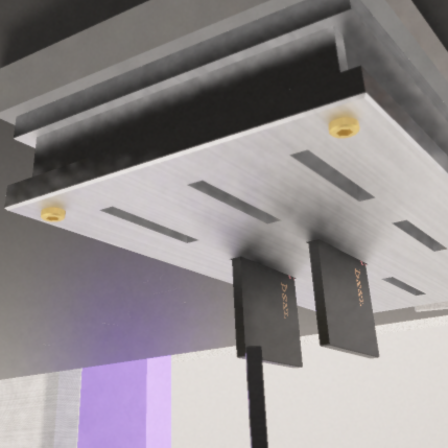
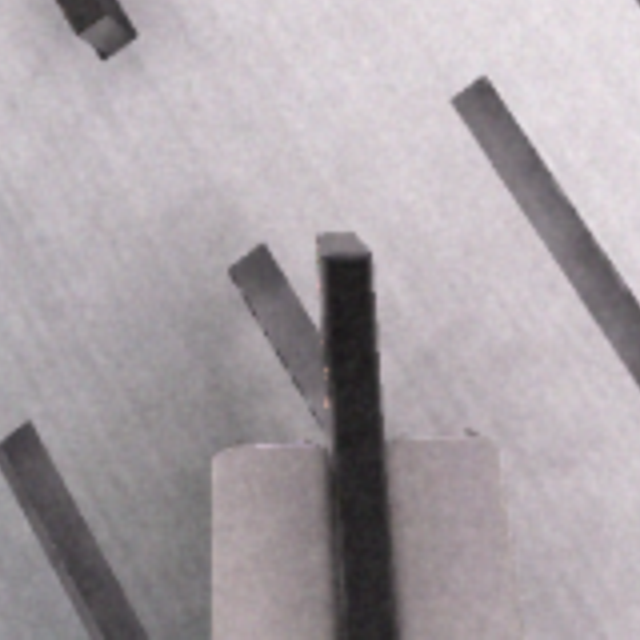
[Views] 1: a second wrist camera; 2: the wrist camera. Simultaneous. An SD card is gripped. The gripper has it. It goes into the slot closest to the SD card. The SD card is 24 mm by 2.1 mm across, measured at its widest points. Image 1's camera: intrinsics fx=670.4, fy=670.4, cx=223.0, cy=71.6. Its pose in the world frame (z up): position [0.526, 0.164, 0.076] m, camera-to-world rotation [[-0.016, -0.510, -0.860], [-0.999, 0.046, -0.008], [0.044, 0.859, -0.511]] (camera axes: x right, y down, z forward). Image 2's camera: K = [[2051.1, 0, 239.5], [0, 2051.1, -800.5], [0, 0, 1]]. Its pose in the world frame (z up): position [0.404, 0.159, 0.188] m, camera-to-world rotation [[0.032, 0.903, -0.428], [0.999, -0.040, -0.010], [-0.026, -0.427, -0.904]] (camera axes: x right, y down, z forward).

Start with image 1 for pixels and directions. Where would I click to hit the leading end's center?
(252, 358)

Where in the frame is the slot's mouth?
(237, 203)

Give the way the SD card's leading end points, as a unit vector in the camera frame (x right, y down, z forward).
[-0.04, -0.86, 0.51]

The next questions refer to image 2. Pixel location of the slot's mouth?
(356, 440)

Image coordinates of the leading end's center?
(349, 489)

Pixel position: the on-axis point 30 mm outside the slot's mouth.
(372, 513)

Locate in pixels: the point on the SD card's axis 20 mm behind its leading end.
(359, 554)

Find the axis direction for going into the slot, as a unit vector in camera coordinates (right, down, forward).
[0.03, 0.43, 0.90]

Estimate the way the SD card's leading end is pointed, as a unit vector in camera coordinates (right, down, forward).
[0.03, 0.43, 0.90]

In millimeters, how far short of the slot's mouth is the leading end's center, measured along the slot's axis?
24 mm

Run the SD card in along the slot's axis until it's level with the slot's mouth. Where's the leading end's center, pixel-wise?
(341, 435)

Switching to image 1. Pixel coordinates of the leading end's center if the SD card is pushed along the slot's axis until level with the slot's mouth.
(243, 204)

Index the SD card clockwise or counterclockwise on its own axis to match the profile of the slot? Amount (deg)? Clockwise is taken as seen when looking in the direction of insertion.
counterclockwise, 31 deg

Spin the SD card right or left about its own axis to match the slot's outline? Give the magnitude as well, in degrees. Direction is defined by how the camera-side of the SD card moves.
left, 31 deg

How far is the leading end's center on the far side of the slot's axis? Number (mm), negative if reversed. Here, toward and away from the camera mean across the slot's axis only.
0

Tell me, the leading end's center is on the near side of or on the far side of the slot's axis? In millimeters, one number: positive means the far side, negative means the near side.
0

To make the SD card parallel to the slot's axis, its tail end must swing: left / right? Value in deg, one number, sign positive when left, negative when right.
0

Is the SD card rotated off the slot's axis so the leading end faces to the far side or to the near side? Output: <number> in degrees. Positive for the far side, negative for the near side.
0

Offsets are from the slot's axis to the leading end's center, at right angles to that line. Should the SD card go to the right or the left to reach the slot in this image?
The left

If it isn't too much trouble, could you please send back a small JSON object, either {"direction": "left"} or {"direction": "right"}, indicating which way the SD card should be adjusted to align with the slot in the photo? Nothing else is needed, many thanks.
{"direction": "left"}

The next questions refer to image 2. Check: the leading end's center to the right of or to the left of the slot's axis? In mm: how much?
left, 1 mm

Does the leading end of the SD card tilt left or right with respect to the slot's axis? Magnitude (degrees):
0 deg
